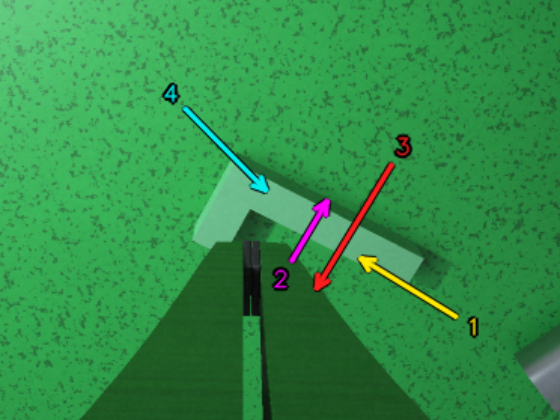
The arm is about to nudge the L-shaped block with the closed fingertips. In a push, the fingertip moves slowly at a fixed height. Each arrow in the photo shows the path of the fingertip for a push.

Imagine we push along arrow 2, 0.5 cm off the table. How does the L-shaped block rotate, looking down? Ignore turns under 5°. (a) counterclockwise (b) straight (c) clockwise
a

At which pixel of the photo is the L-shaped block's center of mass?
(299, 218)

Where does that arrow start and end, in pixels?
From (291, 260) to (326, 201)
